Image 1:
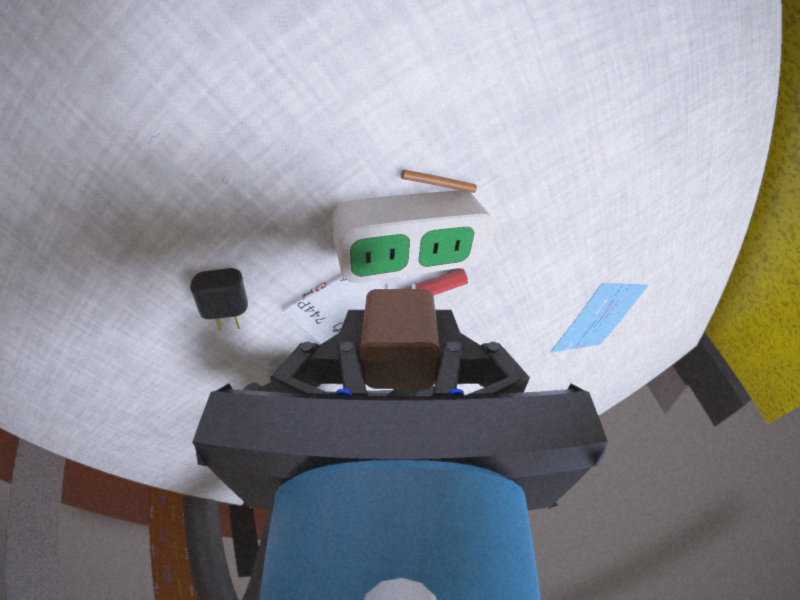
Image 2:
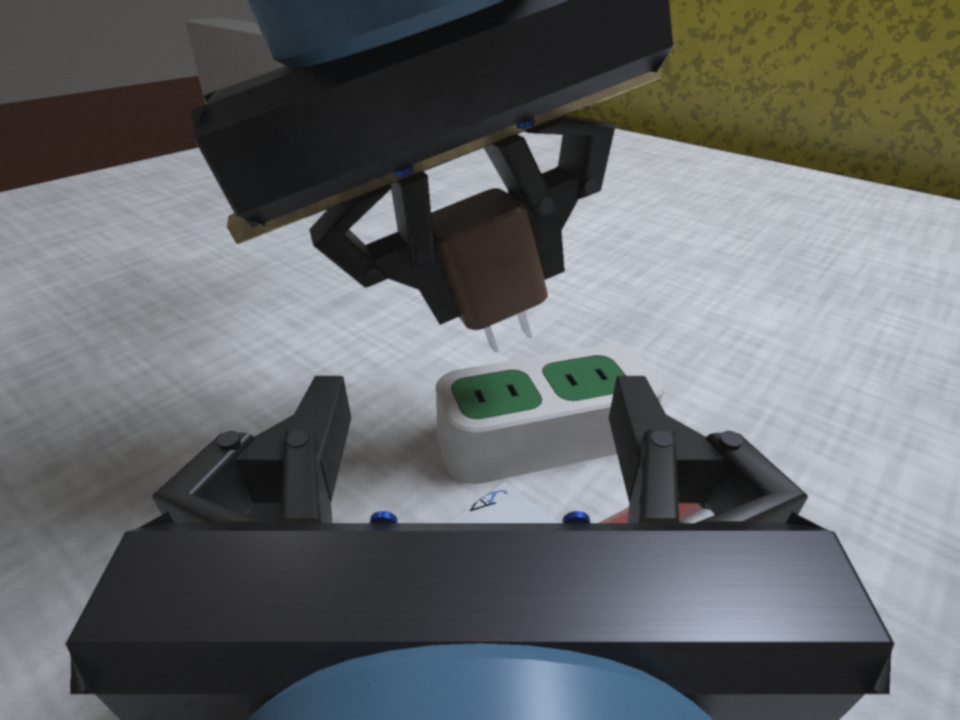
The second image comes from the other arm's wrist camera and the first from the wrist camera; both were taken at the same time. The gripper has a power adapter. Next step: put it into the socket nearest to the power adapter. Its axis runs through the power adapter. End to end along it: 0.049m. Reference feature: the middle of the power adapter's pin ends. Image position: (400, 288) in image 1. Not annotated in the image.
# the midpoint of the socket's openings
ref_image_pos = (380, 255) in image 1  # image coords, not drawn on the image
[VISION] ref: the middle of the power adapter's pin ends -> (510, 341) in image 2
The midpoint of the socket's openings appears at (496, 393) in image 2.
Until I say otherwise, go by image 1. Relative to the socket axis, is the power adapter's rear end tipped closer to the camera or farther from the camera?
closer
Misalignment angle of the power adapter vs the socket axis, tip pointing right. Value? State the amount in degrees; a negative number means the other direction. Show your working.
Tip at (400, 288)
30 mm back along its center line: (400, 333)
If it were straight, that would be at (419, 337)
The difference has a component of 16.7 px left
At about 2.41 px/mm, that's 16.7 / 2.41 = 6.9 mm
Its rear end leans asin(6.9 / 30) = 13° that way, so its tip points right
=> 13
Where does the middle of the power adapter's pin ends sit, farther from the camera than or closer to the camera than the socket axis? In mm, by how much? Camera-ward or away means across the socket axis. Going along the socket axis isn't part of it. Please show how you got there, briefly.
Image 1: tip at (400, 288), socket at (380, 255)
Image 2: tip at (510, 341), socket at (496, 393)
Let g be the gap along the axis, d the offset away from image 1's camera, and s the offset to the right in image 1
s ≈ 3.0 mm
In image 1 it looks 17.9 mm out along the axis: 0.66 g + 0.76 d - 0.01 s = 17.9
In image 2 it looks 18.1 mm out along the axis: 0.78 g - 0.5 d + 0.38 s = 18.1
Solving: g = 23.7 mm, d = 3.0 mm
=> 3.0 mm farther
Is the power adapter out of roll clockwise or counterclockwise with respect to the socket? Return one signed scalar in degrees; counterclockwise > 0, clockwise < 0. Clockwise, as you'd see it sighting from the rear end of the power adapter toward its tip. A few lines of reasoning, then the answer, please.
Across its tip, its midline runs from (385, 288) to (414, 288)
Matched to the socket, that would run from (385, 288) to (414, 289)
So it's rolled about 2° counterclockwise
=> 2
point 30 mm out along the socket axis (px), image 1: (395, 296)
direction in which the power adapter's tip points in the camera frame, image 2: [0.28, 0.79, 0.54]
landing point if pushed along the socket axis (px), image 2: (507, 394)
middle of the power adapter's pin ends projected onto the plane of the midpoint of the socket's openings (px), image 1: (387, 258)
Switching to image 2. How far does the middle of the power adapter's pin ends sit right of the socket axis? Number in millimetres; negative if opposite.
4.3
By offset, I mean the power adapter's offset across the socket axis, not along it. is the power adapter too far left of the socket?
no
